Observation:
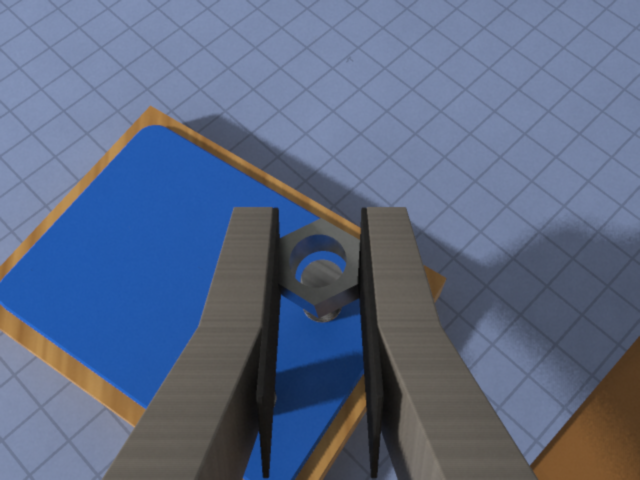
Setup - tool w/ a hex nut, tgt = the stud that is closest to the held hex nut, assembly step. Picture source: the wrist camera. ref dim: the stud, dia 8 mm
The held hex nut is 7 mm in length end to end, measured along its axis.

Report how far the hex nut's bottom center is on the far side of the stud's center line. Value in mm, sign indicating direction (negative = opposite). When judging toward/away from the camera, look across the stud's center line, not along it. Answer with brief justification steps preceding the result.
Bottom at (322, 276), stud at (322, 278)
Gap along the axis ≈ 9.1 mm
Pushed straight on, it lands at (322, 296)
Its miss has a component of 17.6 px nearer to the camera
Scale that way ≈ 5.23 px/mm
Offset = 17.6 / 5.23 = 3.4 mm
=> -3.4
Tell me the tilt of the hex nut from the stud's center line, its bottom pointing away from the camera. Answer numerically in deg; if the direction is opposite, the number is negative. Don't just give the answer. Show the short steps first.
If it were straight, the hex nut would be seen about 23° from end-on
It's seen about 22° from end-on
Its tail end leans 23 - 22 = 1° nearer to the camera, so its bottom points further from the camera
=> 1
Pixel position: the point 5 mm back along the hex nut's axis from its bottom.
(319, 264)
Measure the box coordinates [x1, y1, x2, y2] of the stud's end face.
[300, 259, 343, 298]
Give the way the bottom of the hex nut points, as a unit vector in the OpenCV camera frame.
[0.11, 0.40, 0.91]
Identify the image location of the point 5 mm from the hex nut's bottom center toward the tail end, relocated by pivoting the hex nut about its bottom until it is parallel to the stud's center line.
(322, 263)
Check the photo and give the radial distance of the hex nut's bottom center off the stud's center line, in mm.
3.4
